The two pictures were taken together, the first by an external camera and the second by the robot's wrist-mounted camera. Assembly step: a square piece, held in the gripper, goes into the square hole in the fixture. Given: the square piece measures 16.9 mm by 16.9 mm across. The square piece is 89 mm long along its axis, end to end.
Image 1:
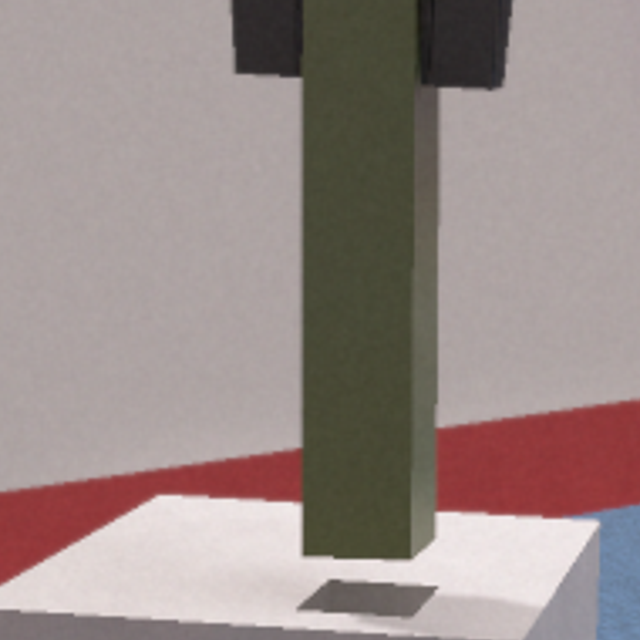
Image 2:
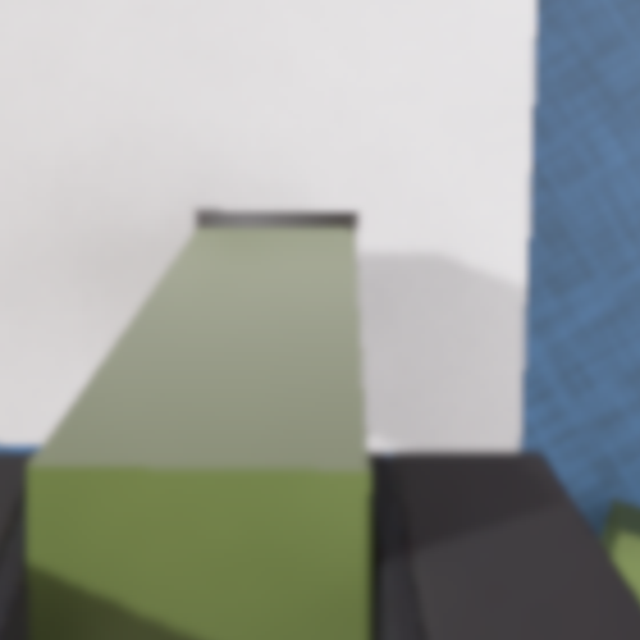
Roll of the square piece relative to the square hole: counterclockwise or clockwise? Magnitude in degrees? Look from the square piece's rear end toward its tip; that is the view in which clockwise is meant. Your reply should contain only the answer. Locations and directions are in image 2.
1° counterclockwise
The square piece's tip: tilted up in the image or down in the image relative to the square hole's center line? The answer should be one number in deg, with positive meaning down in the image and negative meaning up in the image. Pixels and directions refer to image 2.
3
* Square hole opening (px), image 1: (369, 598)
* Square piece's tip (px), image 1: (370, 547)
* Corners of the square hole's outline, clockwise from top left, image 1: (294, 610), (329, 579), (440, 586), (412, 617)
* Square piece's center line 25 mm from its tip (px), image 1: (371, 388)
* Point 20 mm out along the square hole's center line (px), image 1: (371, 472)
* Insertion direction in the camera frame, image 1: [-0.05, 0.99, 0.14]
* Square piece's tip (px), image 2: (275, 308)
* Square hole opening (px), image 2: (276, 291)
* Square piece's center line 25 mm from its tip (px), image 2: (263, 359)
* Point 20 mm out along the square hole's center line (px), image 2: (272, 335)
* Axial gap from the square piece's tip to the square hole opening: 8.1 mm
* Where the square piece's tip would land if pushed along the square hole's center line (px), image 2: (276, 291)
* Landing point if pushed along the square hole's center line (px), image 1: (369, 598)
